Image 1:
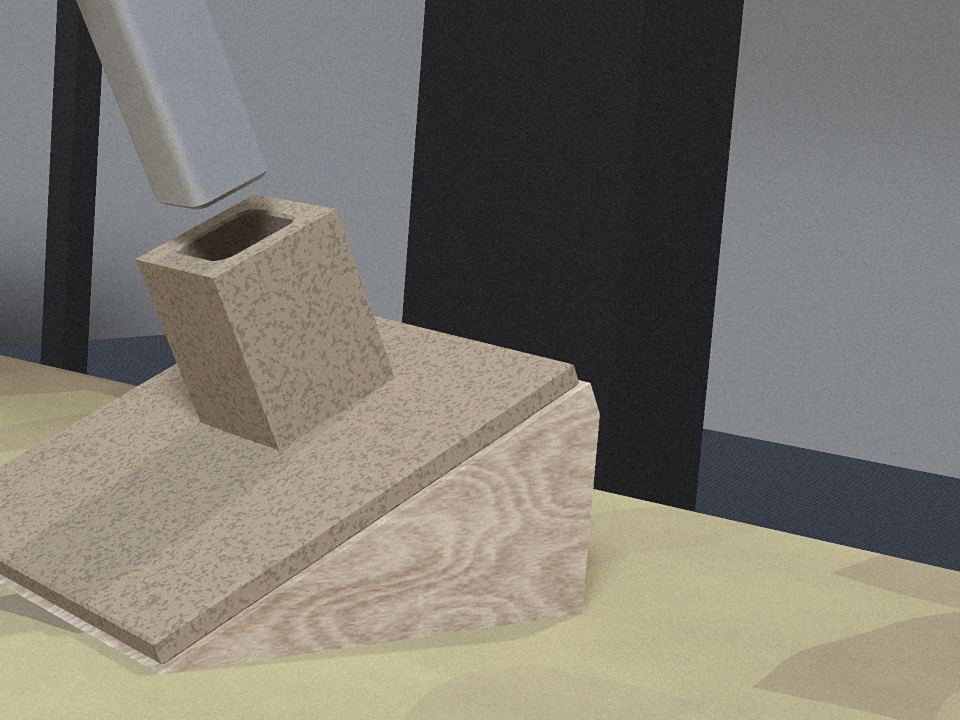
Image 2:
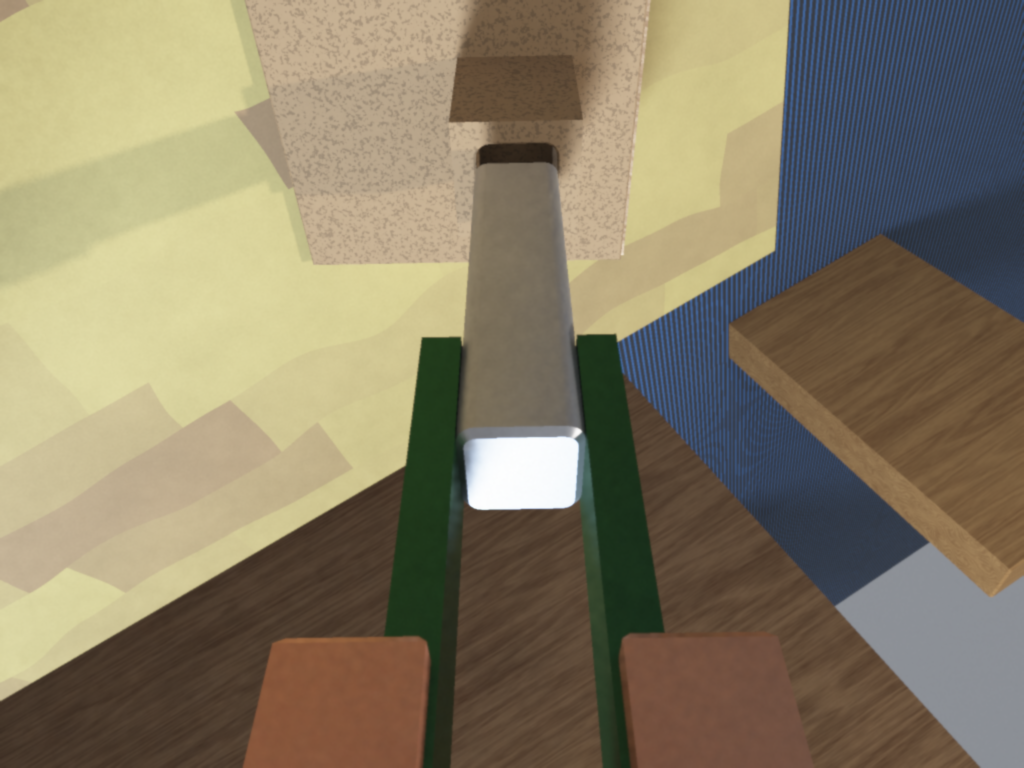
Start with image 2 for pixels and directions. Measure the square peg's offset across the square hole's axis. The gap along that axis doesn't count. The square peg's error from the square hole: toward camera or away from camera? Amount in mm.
Toward camera, 1.4 mm.
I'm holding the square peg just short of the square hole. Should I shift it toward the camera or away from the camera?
I should shift it away from the camera.
